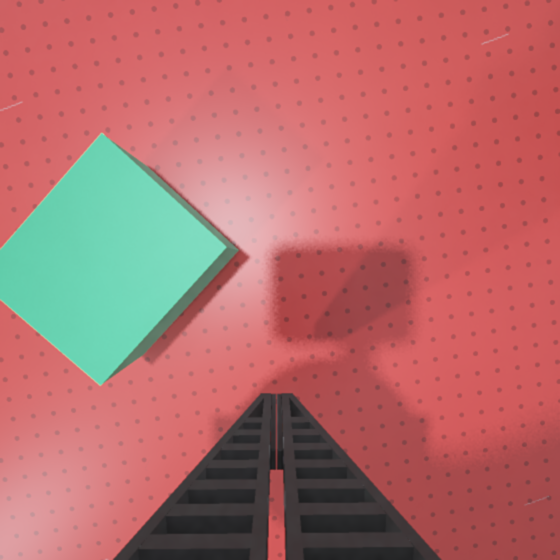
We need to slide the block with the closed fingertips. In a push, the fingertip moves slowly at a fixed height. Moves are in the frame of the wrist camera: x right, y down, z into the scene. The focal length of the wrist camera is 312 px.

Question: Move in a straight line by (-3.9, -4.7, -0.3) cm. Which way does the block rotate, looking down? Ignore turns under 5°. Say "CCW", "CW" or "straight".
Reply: CCW
